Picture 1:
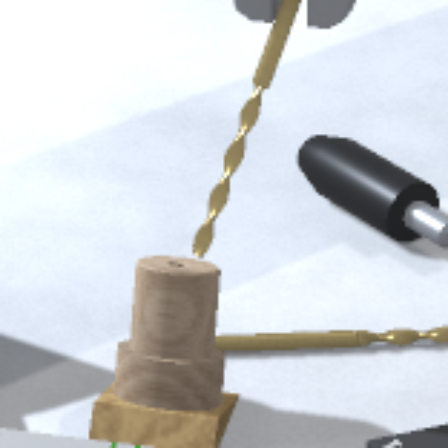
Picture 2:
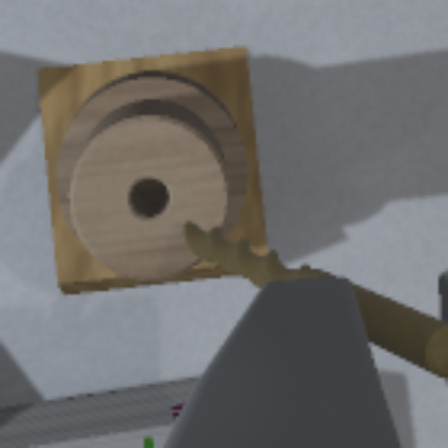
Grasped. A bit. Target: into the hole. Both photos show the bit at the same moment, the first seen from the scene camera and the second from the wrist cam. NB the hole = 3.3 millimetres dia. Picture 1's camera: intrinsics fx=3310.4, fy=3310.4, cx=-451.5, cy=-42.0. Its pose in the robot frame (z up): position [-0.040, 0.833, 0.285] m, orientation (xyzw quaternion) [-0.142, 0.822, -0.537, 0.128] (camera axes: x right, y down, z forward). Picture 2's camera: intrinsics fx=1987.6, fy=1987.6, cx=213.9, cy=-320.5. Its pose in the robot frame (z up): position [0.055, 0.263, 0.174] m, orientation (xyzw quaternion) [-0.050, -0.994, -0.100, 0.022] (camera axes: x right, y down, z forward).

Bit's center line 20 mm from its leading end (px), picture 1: (238,144)
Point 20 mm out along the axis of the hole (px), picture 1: (188,147)
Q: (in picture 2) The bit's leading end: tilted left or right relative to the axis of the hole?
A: Left
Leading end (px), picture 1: (197,255)
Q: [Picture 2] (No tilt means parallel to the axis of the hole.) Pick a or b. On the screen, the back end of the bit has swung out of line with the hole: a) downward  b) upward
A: b
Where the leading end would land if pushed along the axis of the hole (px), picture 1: (196,270)
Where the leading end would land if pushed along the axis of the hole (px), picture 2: (195,231)
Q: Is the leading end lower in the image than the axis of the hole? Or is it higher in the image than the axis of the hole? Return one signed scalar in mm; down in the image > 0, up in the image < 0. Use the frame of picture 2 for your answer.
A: +3
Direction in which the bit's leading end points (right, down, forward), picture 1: [-0.30, 0.93, 0.20]
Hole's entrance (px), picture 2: (150,198)
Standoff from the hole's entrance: 3 mm
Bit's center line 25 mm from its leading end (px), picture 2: (288,278)
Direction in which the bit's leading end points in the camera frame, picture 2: [-0.28, 0.14, 0.95]
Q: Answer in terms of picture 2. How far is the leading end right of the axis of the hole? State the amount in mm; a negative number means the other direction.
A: +4
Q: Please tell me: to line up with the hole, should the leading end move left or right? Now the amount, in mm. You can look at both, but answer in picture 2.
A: 4 mm left
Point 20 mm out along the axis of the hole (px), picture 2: (147,236)
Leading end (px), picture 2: (195,236)
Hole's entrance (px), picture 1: (178,264)
